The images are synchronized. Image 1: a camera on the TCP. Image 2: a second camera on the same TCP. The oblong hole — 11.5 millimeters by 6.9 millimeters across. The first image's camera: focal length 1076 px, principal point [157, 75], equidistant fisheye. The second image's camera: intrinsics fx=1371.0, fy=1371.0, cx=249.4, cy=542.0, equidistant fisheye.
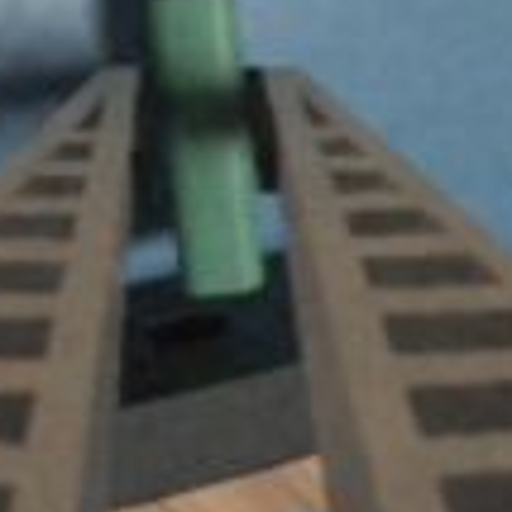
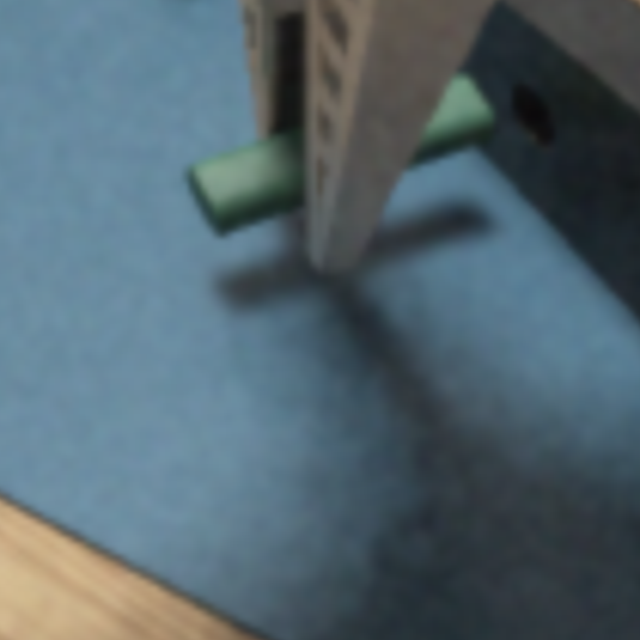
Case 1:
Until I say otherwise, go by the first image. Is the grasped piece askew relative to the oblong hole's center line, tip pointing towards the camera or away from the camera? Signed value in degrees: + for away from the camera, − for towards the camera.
-1
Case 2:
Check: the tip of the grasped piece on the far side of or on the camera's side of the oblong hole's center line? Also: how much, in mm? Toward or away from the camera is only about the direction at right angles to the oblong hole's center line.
far side, 2.4 mm
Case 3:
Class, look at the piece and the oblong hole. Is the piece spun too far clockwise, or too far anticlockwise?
clockwise
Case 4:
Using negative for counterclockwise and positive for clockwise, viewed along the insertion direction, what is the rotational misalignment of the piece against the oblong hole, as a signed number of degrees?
+23°
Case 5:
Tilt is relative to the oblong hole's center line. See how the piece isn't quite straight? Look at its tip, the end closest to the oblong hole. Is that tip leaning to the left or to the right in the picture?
Right
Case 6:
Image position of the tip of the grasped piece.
[222, 282]
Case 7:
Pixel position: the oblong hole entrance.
[185, 328]
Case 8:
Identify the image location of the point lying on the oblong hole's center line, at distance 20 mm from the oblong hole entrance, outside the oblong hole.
[183, 194]
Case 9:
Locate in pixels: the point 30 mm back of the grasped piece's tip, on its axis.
[197, 70]
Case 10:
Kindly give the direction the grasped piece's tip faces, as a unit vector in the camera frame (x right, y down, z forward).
[0.12, 0.94, 0.31]
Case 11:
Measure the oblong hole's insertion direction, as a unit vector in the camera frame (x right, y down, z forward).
[0.02, 0.94, 0.33]
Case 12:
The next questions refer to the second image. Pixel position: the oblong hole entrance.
[531, 115]
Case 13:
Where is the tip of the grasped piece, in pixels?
[476, 107]
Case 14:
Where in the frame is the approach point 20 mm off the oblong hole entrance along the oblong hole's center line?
[394, 146]
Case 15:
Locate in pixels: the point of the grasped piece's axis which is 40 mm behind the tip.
[204, 200]
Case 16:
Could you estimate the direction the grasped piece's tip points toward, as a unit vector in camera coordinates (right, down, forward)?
[0.91, -0.38, 0.17]
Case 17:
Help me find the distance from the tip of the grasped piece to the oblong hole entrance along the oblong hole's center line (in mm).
5.7 mm
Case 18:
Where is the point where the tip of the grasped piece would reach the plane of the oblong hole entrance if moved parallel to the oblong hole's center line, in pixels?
[513, 99]
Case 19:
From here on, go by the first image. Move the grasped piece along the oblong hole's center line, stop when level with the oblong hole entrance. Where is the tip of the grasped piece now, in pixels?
[221, 318]
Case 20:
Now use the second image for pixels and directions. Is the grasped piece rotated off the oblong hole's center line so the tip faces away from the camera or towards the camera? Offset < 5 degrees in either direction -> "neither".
neither
